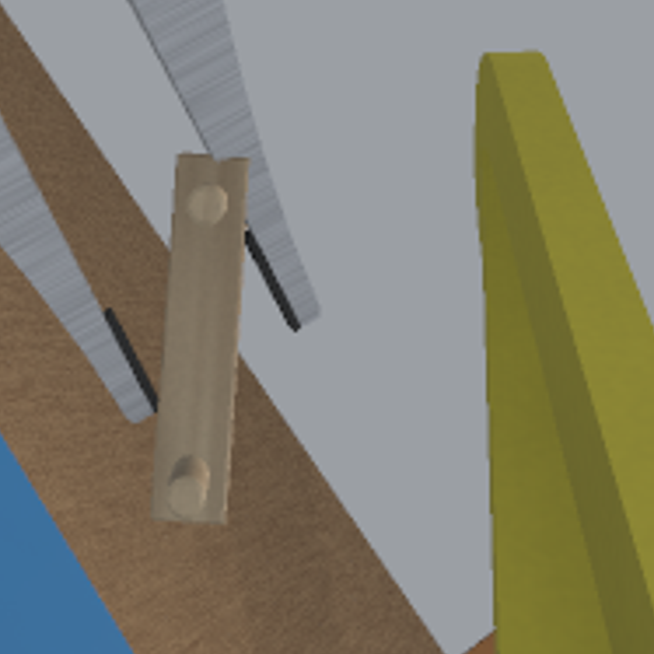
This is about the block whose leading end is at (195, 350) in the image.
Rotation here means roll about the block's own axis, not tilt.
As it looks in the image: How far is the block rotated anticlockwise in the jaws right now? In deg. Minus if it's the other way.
-32
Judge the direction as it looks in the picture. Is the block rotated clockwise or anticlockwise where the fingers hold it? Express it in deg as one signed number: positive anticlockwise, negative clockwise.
-32
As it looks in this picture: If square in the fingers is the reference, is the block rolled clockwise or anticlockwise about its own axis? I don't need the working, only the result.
Clockwise
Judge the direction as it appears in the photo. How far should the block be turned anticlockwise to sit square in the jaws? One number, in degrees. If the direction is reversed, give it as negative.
32
